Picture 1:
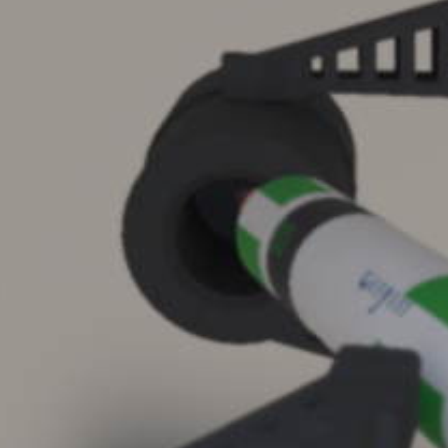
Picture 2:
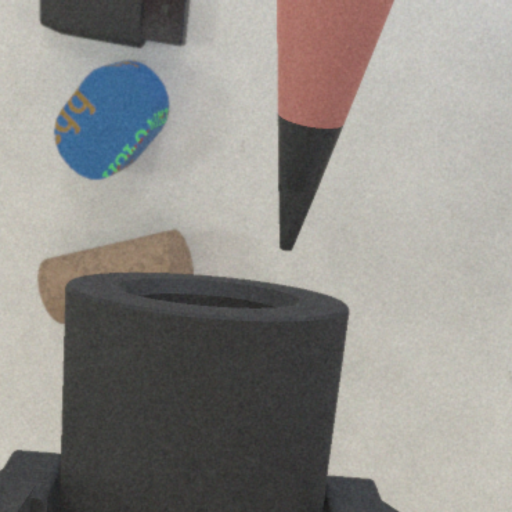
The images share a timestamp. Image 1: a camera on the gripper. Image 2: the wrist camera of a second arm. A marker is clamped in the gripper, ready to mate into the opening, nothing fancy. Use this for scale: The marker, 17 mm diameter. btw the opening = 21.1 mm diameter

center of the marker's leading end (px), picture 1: [242, 194]
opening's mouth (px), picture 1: [235, 240]
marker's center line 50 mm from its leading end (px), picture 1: [325, 257]
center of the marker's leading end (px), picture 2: [286, 248]
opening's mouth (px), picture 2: [208, 292]
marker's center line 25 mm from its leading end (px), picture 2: [325, 41]
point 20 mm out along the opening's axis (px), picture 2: [221, 133]
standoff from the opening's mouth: 6.7 mm
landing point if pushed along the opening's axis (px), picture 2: [280, 300]
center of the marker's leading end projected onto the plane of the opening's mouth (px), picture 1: [245, 185]
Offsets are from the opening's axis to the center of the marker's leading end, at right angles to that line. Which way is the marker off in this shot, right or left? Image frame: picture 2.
It's off to the right.
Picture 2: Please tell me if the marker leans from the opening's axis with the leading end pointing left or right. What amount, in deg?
left, 4 degrees
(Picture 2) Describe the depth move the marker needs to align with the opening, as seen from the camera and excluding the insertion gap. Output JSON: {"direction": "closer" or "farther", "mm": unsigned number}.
{"direction": "farther", "mm": 1.6}
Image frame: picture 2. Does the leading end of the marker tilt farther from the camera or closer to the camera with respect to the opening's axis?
farther
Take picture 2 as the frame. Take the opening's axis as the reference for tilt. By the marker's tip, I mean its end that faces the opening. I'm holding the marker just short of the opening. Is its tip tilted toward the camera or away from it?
Away from the camera.
